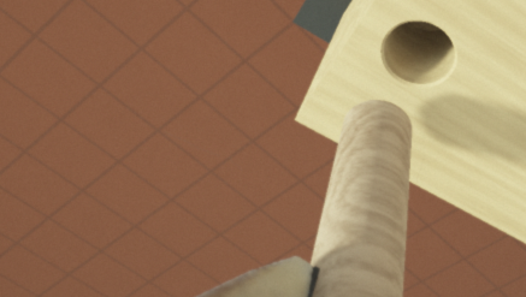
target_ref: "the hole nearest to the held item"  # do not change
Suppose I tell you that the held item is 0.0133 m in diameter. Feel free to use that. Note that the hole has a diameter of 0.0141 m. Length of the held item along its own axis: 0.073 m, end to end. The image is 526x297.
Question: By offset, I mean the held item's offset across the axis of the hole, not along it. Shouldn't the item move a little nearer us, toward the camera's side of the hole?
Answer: Yes
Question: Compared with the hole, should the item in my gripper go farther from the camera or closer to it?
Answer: It should go closer to the camera.
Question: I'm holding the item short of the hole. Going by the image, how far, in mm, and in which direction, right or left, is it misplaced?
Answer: 4.7 mm, left
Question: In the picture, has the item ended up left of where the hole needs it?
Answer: Yes
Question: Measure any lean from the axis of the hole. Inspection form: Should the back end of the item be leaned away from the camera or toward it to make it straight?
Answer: The back end should be leaned 2° away from the camera.
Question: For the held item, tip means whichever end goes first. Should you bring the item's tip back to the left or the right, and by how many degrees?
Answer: The right, 4°
